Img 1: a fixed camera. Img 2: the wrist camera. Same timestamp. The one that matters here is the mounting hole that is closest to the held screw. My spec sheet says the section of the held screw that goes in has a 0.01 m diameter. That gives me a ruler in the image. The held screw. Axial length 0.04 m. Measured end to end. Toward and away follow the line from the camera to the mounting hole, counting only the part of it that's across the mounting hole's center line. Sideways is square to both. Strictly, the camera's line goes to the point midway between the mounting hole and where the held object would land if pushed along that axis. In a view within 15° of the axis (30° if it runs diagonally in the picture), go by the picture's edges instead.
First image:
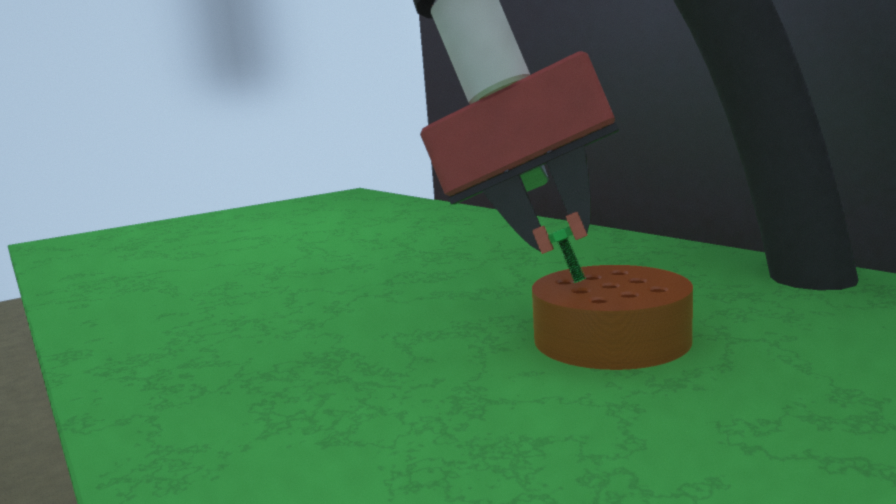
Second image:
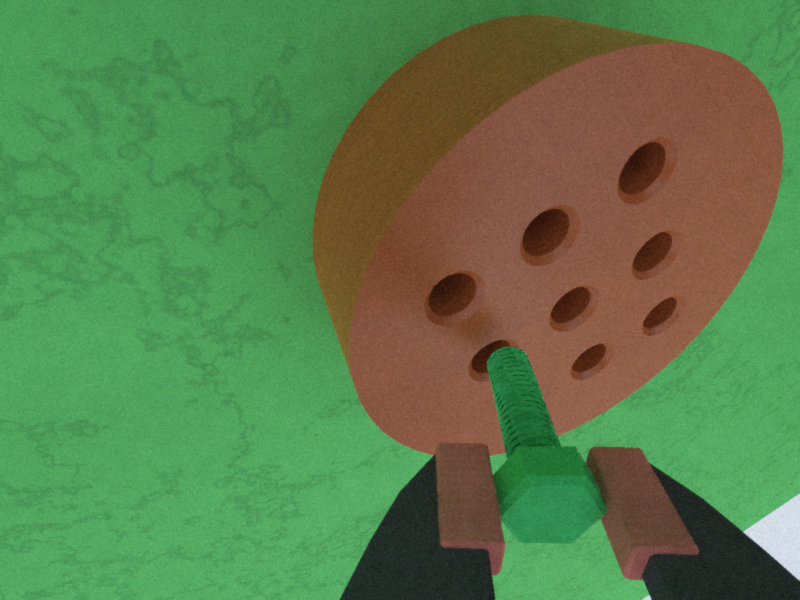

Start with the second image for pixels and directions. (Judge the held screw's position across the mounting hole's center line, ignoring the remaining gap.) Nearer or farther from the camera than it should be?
nearer

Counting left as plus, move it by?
2 mm

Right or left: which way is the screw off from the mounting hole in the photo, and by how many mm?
Right, 2 mm

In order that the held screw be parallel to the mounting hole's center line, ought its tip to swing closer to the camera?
Yes

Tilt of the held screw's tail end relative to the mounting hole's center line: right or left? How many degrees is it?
Left, 12°

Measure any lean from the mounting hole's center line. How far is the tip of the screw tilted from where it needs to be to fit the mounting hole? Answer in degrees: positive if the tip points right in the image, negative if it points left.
+12°
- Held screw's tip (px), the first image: (579, 280)
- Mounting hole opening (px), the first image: (580, 290)
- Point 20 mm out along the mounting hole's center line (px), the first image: (579, 264)
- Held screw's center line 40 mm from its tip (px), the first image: (559, 230)
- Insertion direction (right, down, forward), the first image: [0.08, 0.97, 0.25]
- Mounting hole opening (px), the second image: (494, 361)
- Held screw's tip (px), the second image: (507, 362)
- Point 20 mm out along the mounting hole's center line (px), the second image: (538, 423)
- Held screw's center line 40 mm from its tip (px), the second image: (551, 513)
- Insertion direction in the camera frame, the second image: [-0.34, -0.58, 0.74]
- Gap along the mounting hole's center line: 6 mm
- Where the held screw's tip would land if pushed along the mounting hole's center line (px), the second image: (495, 346)
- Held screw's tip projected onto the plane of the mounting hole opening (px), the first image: (580, 288)
